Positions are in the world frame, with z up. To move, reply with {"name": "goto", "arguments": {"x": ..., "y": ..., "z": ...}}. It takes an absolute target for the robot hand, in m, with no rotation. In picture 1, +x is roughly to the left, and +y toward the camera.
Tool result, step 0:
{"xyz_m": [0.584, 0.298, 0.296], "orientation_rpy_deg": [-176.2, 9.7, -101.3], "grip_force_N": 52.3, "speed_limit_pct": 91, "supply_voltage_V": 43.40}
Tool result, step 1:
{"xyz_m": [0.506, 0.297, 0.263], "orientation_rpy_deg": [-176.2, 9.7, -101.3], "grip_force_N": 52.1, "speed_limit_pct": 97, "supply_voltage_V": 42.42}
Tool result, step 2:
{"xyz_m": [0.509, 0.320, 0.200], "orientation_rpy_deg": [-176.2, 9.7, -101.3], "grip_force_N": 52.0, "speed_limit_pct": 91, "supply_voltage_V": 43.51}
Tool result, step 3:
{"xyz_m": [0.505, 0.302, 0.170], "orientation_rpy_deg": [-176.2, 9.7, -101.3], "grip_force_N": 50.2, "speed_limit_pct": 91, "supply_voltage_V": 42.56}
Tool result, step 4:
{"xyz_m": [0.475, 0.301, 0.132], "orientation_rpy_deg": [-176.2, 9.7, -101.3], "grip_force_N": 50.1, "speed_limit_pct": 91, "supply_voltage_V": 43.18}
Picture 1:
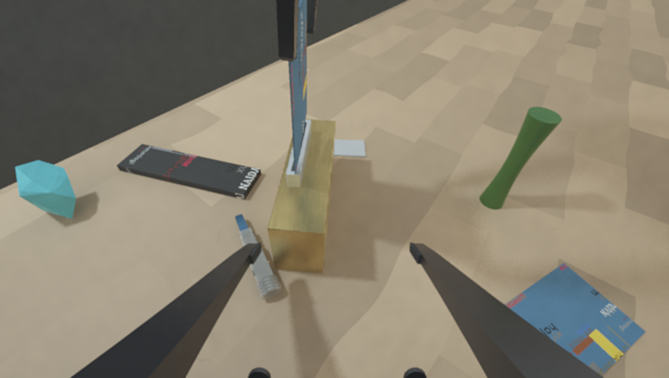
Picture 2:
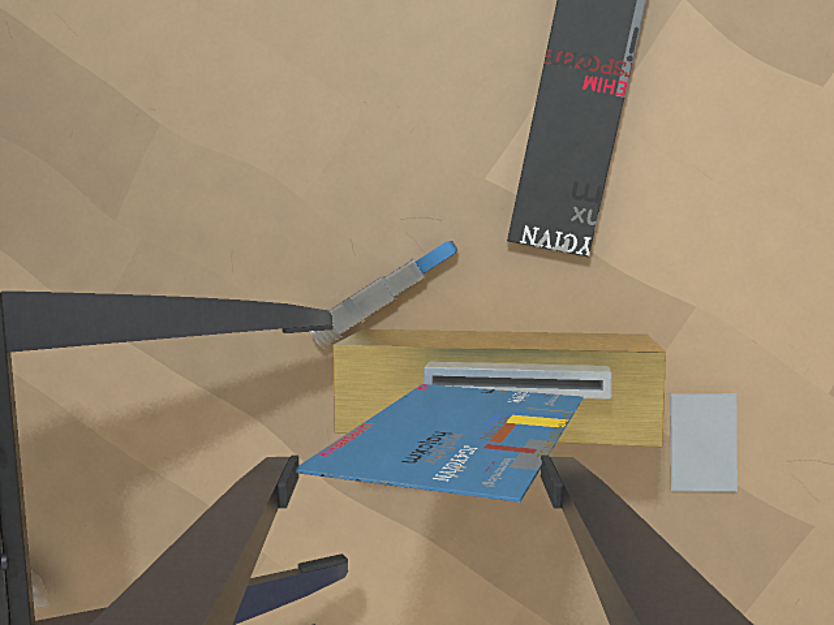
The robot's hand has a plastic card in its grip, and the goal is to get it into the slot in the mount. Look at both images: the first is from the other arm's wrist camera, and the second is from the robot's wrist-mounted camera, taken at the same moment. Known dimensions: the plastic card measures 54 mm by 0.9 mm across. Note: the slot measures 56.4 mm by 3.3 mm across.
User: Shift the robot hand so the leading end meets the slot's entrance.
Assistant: {"name": "goto", "arguments": {"x": 0.476, "y": 0.296, "z": 0.127}}
